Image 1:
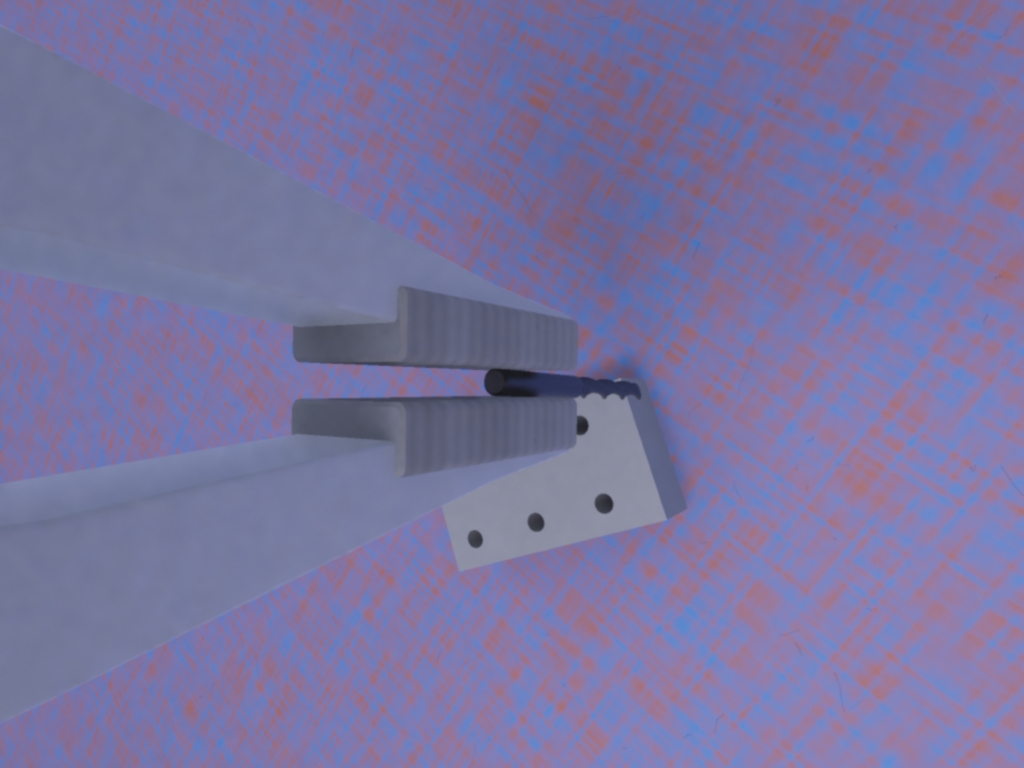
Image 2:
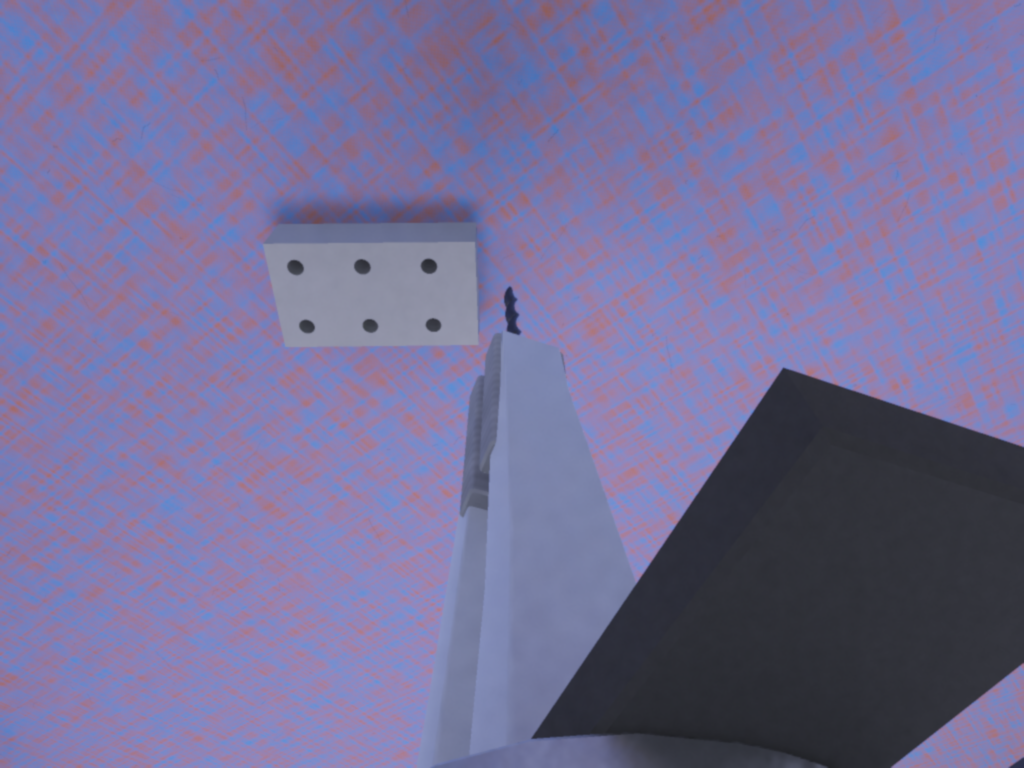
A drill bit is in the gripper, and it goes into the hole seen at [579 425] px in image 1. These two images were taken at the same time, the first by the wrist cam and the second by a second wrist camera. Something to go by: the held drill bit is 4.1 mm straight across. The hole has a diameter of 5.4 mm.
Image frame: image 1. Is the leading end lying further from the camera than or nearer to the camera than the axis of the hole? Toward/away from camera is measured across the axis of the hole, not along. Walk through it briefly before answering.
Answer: Image 1: leading end at (636, 391), hole at (579, 425)
Image 2: leading end at (510, 292), hole at (429, 266)
Let g be the gap along the axis, d the offset away from image 1's camera, and s the offset downward in image 1
s ≈ -7.3 mm
In image 1 it looks -13.4 mm out along the axis: 0.42 g + 0.9 d + 0.04 s = -13.4
In image 2 it looks 24.8 mm across the axis (right is positive): -1.0 d + 0.02 s = 24.8
Solving: g = 22.2 mm, d = -24.9 mm
=> Nearer
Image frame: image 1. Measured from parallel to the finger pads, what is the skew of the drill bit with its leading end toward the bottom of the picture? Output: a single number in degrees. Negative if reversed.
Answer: 1
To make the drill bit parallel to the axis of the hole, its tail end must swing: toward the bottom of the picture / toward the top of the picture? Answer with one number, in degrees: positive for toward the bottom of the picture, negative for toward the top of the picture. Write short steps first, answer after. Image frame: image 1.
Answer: Leading end at (636, 391)
50 mm back along its center line: (529, 384)
If it were straight, that would be at (524, 392)
The difference has a component of 7.5 px toward the top of the picture
At about 6.42 px/mm, that's 7.5 / 6.42 = 1.2 mm
Its tail end leans asin(1.2 / 50) = 1° that way, so its leading end points toward the bottom of the picture
=> 1
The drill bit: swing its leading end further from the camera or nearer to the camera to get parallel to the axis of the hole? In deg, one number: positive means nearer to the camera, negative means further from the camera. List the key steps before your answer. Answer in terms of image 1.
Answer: Leading end at (636, 391)
50 mm back along its center line: (529, 384)
If it were straight, that would be at (524, 392)
The difference has a component of 5.8 px nearer to the camera
At about 5.6 px/mm, that's 5.8 / 5.6 = 1.0 mm
Its tail end leans asin(1.0 / 50) = 1° that way, so its leading end points further from the camera
=> 1
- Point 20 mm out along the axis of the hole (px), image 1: (544, 429)
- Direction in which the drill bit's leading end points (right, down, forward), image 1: [0.50, 0.03, 0.87]
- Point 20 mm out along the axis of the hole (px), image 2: (423, 292)
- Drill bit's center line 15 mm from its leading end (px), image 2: (512, 314)
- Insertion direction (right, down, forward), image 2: [-0.02, -0.55, 0.84]
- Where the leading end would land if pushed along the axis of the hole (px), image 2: (509, 262)
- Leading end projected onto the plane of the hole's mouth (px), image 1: (667, 390)
